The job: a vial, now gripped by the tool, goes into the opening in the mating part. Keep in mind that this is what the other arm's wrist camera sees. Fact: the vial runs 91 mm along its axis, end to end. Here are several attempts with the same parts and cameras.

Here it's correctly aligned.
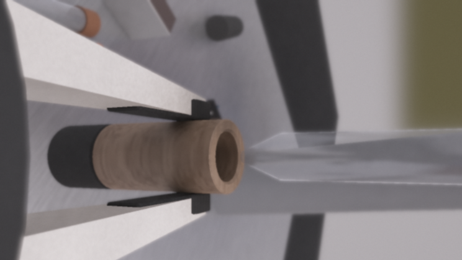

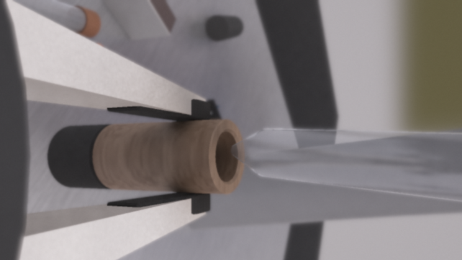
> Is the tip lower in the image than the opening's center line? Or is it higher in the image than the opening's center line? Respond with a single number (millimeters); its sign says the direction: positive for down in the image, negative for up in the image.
-1.9

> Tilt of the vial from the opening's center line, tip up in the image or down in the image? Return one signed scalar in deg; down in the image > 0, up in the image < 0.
-3
